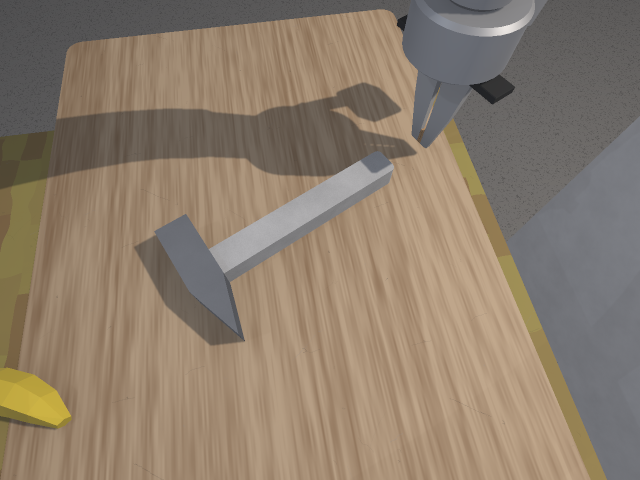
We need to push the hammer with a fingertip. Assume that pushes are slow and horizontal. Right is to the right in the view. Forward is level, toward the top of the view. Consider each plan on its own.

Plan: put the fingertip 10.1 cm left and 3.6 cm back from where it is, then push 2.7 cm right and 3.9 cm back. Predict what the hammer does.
It slides, and turns clockwise by about 15° (seen from above).

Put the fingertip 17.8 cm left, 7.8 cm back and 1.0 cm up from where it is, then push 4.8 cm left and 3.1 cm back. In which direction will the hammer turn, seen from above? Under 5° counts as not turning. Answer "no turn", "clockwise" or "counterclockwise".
counterclockwise

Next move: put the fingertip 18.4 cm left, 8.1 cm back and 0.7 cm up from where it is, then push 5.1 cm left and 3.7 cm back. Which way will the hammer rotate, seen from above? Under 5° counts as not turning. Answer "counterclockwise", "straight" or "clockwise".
counterclockwise

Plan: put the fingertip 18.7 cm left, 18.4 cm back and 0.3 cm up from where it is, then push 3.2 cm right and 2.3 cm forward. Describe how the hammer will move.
It slides, and turns counterclockwise by about 20° (seen from above).

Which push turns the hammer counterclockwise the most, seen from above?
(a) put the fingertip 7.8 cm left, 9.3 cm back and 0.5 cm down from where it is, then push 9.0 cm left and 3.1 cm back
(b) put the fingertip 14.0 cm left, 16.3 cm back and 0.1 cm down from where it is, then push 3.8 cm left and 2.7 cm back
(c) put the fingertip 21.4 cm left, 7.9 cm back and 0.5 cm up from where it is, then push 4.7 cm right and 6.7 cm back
(a)

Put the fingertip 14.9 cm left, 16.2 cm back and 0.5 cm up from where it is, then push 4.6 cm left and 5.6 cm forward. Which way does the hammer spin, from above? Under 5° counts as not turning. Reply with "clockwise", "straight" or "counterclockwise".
counterclockwise

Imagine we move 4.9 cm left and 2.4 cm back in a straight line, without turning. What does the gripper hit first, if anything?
The hammer

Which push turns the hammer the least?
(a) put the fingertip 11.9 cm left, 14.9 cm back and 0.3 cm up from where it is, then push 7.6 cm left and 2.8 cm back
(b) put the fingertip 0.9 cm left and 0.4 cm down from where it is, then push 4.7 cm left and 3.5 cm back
(b)
